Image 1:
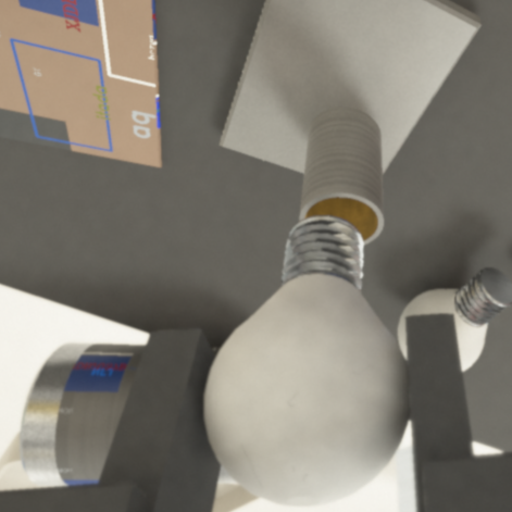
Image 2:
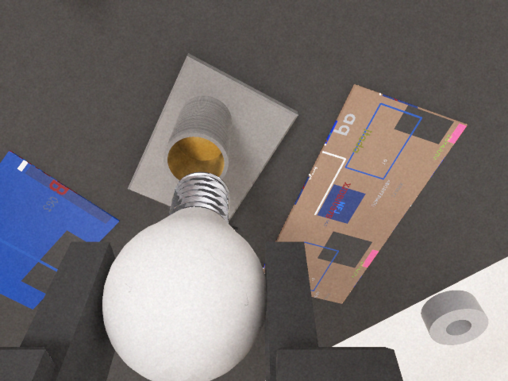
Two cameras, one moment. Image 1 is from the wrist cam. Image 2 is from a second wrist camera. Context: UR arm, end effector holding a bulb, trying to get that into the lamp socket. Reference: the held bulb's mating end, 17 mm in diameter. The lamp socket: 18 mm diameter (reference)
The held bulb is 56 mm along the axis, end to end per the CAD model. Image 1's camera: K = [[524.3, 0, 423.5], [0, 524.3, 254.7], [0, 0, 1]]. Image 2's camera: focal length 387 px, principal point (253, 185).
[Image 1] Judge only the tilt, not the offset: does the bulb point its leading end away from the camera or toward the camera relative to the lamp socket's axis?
Away

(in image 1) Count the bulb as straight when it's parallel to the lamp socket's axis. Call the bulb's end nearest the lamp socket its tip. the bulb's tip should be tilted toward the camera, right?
yes

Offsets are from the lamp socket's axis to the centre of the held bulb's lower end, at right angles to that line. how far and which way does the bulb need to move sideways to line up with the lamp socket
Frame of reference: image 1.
3.5 mm right

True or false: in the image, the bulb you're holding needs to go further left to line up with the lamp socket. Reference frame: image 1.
False

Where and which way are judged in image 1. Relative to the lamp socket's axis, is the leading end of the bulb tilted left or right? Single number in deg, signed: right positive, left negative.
1

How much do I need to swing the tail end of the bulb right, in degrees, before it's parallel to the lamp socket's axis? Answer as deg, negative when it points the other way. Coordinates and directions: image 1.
1

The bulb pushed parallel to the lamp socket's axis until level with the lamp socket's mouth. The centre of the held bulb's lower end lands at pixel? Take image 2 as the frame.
(205, 176)

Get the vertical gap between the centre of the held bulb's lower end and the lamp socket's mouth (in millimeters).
9.6 mm

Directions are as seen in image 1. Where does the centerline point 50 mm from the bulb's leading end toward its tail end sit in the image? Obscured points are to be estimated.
(306, 463)

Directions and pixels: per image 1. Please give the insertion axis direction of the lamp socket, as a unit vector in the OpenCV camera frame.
[-0.07, -0.79, 0.61]

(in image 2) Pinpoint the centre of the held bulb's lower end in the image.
(202, 193)

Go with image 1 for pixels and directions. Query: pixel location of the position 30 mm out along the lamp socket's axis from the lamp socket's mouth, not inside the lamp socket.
(337, 329)

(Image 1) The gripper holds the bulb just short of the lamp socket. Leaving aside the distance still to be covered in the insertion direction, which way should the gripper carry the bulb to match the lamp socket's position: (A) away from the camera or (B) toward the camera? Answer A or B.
A

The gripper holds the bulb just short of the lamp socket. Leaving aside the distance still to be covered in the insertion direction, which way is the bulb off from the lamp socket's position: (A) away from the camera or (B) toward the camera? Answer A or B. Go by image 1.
B

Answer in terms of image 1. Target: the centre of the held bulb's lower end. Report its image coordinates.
(326, 239)

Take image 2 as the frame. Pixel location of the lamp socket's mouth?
(195, 162)

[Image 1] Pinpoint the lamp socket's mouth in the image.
(342, 222)

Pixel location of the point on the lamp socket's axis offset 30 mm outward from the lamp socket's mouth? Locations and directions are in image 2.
(182, 221)

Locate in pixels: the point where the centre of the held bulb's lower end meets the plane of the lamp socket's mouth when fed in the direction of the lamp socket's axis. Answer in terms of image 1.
(328, 208)

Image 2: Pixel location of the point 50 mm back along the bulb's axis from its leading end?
(181, 345)

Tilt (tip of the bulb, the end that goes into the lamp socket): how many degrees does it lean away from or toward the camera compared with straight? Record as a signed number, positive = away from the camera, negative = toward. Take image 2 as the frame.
-3°

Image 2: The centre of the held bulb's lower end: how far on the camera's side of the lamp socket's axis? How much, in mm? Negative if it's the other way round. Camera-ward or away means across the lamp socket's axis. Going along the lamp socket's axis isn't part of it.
-4.5
